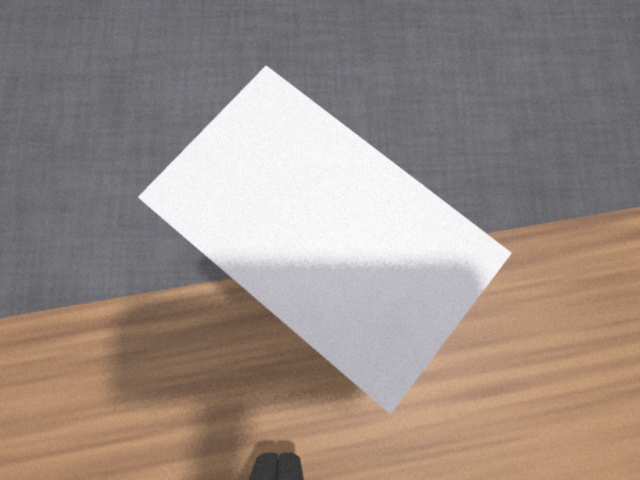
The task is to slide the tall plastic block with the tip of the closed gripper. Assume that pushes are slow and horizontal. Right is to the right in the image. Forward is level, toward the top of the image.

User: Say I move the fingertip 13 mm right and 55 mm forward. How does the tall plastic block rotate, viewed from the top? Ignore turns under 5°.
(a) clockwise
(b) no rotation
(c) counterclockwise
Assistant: c
